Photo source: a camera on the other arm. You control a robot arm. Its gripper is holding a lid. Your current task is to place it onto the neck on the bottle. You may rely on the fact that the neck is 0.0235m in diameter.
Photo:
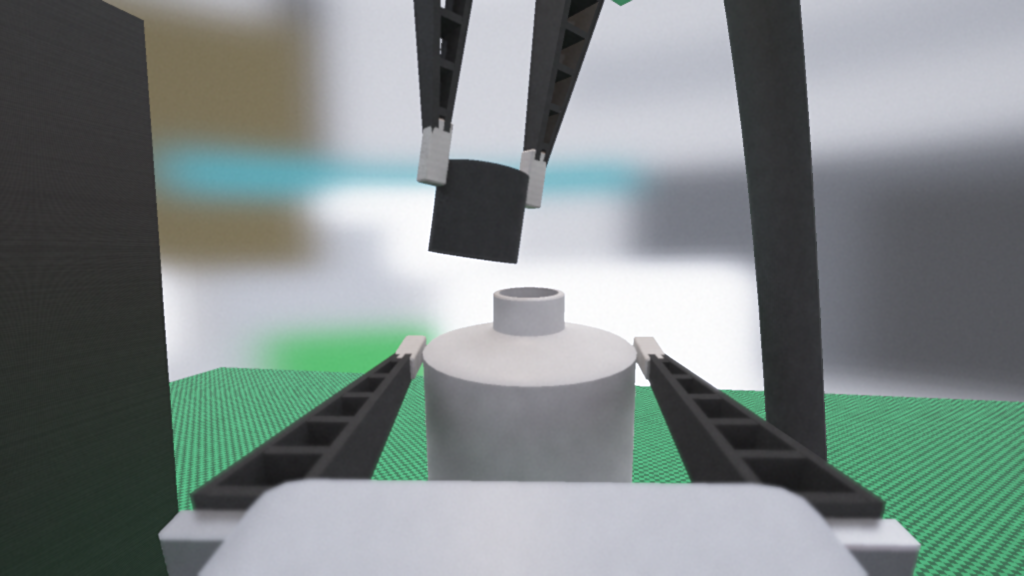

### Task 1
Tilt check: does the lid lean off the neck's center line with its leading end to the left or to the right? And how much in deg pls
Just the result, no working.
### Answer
left, 9°
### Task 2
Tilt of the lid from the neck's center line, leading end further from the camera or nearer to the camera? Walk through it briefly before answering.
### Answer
If it were straight, the lid would be seen about 83° from end-on
It's seen about 91° from end-on
Its tail end leans 91 - 83 = 8° further from the camera, so its leading end points nearer to the camera
So: nearer
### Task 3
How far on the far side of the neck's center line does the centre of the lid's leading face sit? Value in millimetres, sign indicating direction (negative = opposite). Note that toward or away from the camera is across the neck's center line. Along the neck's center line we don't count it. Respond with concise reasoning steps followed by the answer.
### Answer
Leading end at [472, 258], neck at [528, 292]
Gap along the axis ≈ 10.6 mm
Pushed straight on, it lands at [473, 289]
Its miss has a component of 3.1 px further from the camera
Scale that way ≈ 0.56 px/mm
Offset = 3.1 / 0.56 = 5.5 mm
So: +5.5
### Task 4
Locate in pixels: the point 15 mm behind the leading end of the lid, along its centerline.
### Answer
[478, 212]
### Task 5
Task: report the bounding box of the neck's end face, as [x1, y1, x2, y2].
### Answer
[493, 286, 563, 299]
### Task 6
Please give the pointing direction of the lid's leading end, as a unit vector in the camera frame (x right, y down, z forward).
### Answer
[-0.14, 0.99, 0.02]
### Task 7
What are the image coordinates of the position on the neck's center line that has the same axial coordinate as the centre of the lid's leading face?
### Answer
[528, 259]
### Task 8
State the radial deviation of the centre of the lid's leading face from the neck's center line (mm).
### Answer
18.9 mm
